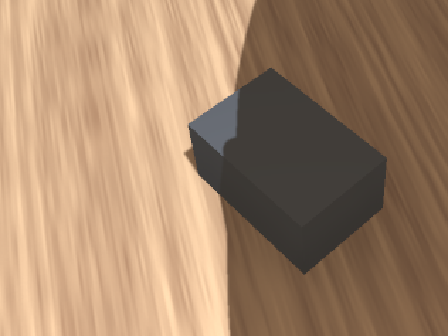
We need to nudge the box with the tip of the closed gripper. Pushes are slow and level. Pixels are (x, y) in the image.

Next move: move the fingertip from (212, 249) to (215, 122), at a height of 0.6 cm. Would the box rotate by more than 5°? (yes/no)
yes
